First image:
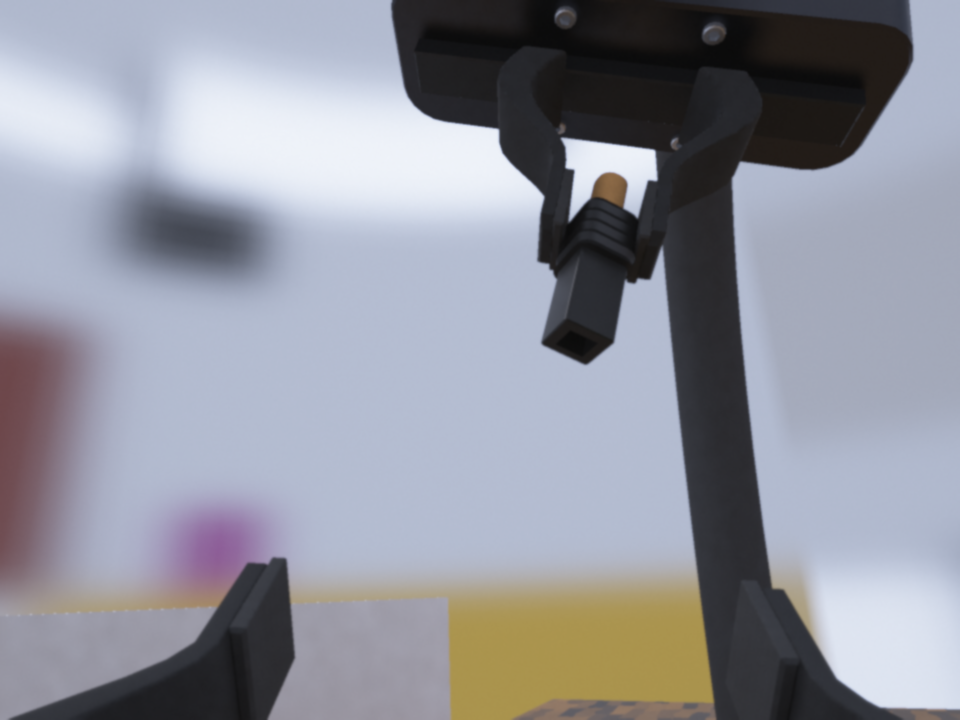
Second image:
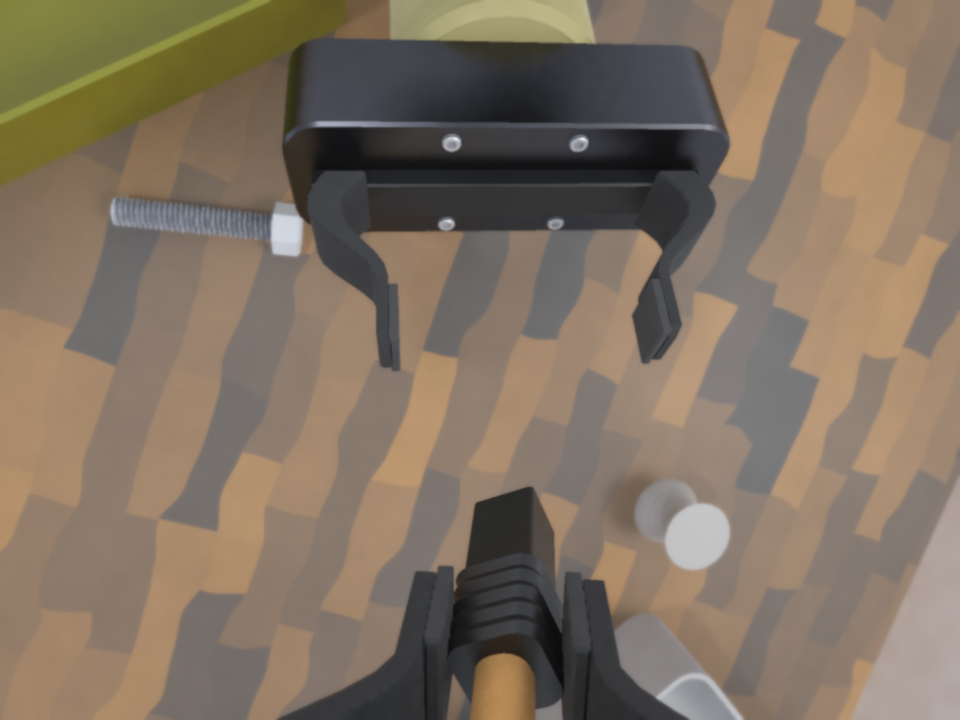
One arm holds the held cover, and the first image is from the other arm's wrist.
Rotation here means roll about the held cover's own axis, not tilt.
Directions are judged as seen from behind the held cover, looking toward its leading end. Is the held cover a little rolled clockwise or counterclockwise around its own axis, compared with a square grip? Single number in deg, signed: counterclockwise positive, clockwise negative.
24
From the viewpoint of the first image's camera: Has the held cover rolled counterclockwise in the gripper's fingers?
no
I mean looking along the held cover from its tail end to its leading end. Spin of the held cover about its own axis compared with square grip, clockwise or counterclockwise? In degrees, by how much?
24 deg counterclockwise
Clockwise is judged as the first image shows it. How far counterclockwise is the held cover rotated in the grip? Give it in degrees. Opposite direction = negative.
-24
